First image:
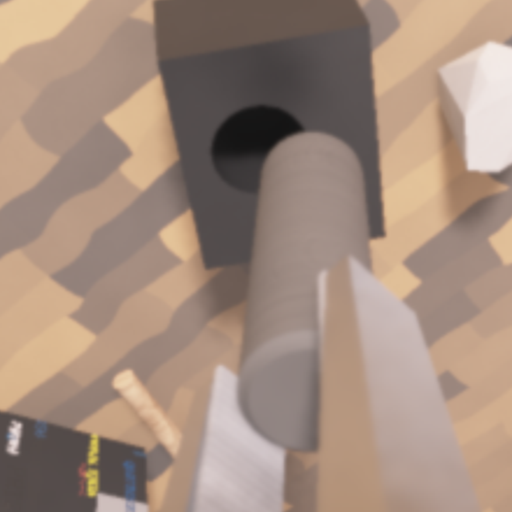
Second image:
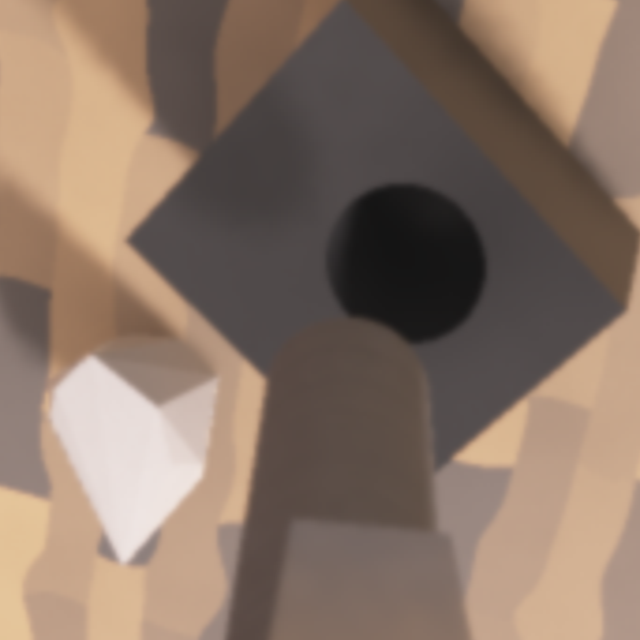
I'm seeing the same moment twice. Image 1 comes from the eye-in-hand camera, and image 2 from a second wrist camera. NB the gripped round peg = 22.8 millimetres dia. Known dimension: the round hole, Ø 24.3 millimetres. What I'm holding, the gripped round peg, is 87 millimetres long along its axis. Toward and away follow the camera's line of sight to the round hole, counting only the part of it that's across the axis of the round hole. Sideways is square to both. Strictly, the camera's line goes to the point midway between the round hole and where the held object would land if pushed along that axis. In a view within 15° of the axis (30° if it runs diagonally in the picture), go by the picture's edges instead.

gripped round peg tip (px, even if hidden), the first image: (312, 178)
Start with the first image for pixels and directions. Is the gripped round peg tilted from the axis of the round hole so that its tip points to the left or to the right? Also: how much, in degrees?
right, 7.0°
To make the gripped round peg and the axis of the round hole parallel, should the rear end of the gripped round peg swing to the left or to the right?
right
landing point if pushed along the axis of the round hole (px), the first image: (297, 127)
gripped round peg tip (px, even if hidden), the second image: (346, 391)
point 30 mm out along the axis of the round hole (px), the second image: (364, 335)
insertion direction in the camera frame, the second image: [0.20, -0.53, 0.82]
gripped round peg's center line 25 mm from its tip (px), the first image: (311, 225)
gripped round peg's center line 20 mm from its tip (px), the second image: (344, 451)
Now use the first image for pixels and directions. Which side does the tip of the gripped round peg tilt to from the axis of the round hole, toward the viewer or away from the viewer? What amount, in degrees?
away, 9.0°
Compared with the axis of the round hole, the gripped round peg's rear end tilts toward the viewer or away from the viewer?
toward
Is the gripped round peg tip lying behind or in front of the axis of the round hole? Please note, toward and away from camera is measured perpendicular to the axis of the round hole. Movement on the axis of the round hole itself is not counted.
in front
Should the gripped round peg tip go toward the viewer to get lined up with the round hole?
no
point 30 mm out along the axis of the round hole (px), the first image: (274, 214)
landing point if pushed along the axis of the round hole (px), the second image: (381, 330)
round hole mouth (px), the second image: (405, 265)
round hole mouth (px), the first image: (260, 150)
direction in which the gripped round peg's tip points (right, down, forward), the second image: [0.00, -0.54, 0.84]
